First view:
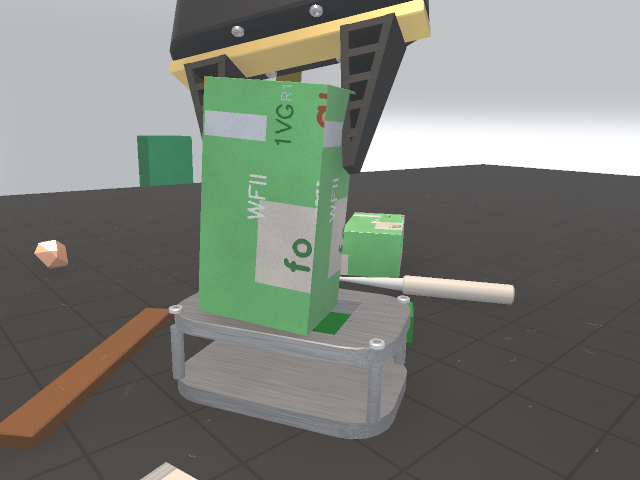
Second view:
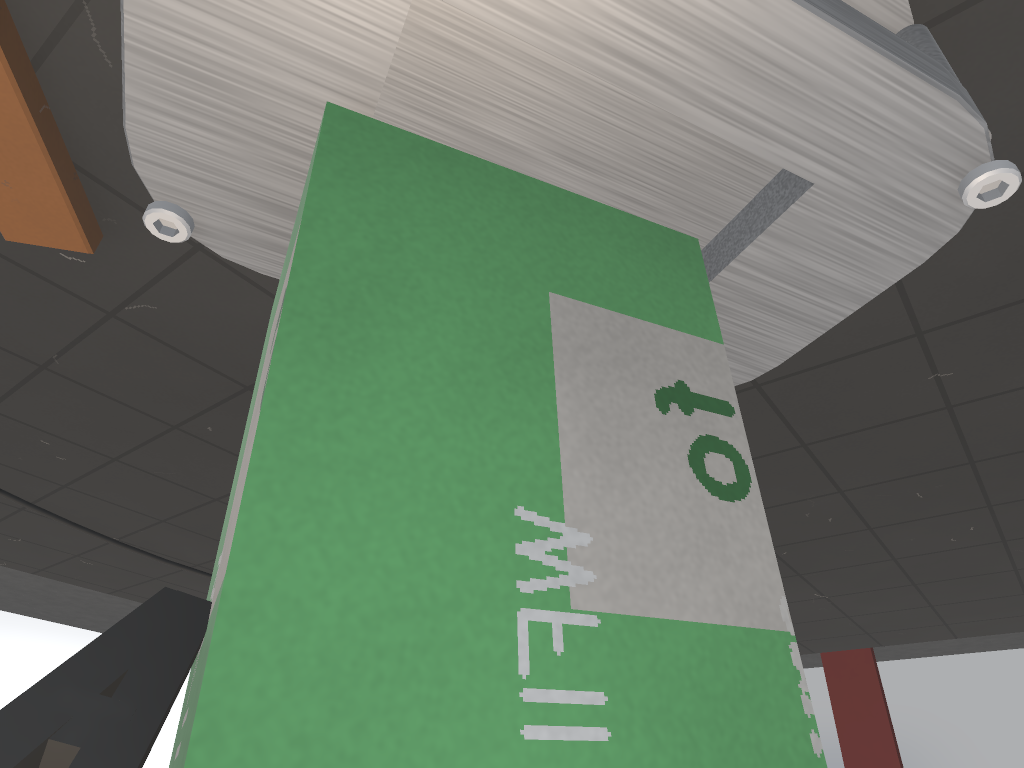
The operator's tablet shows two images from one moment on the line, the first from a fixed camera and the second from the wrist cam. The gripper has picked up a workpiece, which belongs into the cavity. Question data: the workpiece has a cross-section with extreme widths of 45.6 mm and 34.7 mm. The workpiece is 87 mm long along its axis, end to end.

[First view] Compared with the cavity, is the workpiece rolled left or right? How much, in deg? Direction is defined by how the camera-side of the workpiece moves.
0 degrees

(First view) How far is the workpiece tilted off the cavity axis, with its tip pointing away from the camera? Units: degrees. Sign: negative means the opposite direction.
1

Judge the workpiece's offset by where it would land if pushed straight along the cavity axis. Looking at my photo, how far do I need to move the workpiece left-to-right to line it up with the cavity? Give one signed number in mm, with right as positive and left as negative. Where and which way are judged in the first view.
+9.9 mm

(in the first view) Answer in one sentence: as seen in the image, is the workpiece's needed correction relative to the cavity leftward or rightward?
Its needed correction is rightward.

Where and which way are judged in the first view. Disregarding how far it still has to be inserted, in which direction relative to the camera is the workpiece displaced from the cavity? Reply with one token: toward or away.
toward

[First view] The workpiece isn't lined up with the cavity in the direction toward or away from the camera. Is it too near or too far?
Too near

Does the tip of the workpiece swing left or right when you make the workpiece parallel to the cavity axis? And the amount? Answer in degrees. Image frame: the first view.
3 degrees right
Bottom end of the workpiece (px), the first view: x=270, y=307
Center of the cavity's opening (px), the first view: x=294, y=308
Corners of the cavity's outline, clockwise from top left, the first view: x=221, y=315, x=263, y=288, x=361, y=302, x=334, y=334
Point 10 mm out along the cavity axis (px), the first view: x=294, y=286
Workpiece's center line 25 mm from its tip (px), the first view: x=274, y=248
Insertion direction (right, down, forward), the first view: [-0.02, 0.97, 0.22]
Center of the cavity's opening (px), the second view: x=552, y=221
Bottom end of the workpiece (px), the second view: x=473, y=274
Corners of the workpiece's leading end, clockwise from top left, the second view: x=327, y=100, x=697, y=238, x=562, y=379, x=272, y=307
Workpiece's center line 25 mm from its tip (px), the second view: x=471, y=444
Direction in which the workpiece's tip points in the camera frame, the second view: [-0.02, -0.84, 0.55]
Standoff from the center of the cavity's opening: 3.2 mm
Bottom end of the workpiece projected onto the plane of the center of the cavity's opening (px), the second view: x=475, y=257
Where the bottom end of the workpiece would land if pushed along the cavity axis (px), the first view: x=270, y=314

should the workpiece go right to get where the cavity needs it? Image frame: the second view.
yes

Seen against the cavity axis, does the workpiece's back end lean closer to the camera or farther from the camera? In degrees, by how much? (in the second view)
1 degree farther
